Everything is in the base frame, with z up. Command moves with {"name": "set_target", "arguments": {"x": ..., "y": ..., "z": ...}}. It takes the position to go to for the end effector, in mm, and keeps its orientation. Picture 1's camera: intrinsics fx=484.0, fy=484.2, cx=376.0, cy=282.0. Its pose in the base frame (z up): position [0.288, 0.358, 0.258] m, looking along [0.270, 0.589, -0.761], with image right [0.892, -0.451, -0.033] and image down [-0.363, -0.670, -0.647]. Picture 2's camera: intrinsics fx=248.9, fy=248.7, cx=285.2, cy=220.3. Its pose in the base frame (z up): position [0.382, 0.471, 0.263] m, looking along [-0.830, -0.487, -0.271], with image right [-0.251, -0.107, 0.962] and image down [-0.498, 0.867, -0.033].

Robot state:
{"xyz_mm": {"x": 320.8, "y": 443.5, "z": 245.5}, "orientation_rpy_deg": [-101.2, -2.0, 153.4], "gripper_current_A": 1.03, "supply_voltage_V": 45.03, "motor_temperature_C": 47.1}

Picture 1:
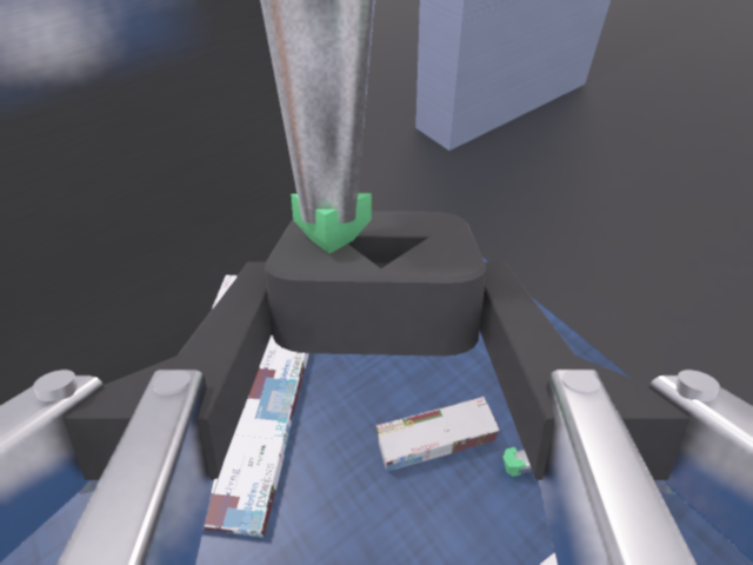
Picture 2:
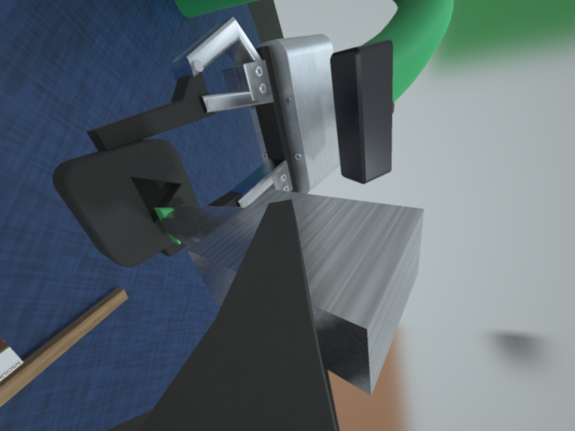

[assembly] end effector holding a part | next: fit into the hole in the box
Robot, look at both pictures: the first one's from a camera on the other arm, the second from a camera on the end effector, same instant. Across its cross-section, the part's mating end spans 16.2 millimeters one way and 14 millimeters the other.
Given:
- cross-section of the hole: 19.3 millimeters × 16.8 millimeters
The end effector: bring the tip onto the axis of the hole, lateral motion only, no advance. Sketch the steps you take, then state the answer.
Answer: Now at {"x": 320.8, "y": 443.5, "z": 245.5}
Move by {"x": 9.2, "y": -4.8, "z": -0.3}
x: 320.8 + 9.2 = 330.0
y: 443.5 - 4.8 = 438.7
z: 245.5 - 0.3 = 245.2
=> {"name": "set_target", "arguments": {"x": 330.0, "y": 438.7, "z": 245.2}}

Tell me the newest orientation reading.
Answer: [-101.2, -2.0, 153.4]
